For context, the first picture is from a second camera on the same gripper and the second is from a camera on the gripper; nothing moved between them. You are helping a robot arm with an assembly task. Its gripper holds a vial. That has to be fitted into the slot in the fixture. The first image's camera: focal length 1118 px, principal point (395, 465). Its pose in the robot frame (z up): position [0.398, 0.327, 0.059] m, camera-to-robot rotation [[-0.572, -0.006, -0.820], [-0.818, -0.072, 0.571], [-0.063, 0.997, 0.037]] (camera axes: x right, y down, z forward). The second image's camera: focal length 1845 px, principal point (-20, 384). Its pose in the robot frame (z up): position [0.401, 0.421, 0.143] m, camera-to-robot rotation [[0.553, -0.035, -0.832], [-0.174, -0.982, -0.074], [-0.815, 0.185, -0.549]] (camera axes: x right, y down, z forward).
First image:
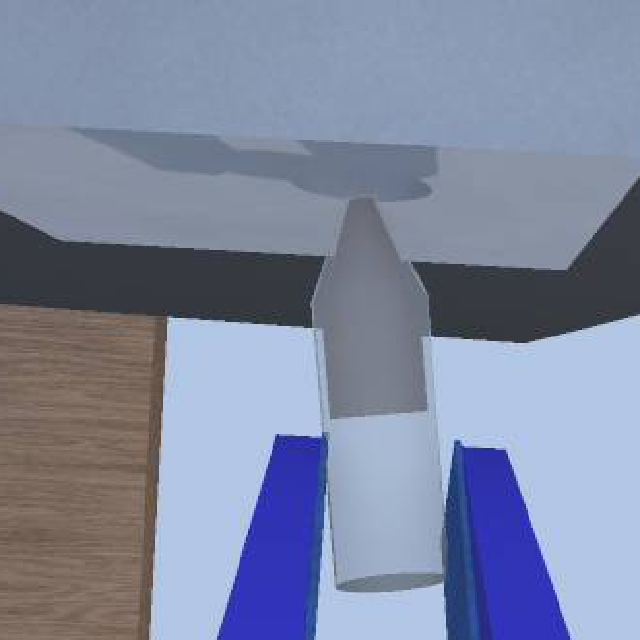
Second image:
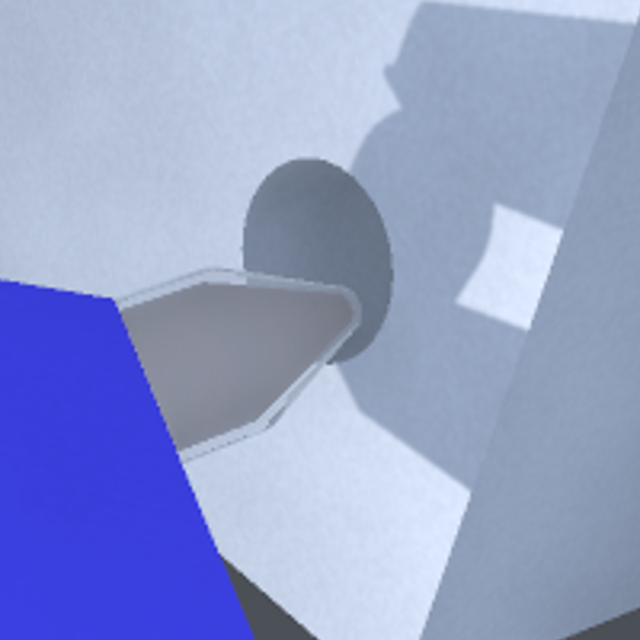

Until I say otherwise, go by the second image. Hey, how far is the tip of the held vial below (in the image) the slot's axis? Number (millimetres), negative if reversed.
4.4
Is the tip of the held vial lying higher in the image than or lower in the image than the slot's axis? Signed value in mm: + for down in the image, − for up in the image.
4.4
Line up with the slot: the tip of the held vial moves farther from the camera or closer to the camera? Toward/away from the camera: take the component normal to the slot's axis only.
Farther
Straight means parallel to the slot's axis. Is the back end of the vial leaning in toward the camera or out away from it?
away
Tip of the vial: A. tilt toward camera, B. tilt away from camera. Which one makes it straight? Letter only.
B
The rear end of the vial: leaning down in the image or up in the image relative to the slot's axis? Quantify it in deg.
Down, 6 deg
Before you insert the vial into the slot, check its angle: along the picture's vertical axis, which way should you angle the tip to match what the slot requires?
Down
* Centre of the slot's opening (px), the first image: (361, 186)
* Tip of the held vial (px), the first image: (360, 193)
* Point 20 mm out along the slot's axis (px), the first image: (351, 343)
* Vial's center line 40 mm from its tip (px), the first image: (387, 519)
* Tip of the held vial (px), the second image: (347, 307)
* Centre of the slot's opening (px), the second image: (314, 261)
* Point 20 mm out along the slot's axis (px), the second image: (138, 298)
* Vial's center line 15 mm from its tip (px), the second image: (208, 359)
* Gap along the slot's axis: 2.2 mm
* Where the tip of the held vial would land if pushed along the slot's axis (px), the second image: (366, 303)
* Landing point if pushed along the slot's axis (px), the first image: (361, 175)
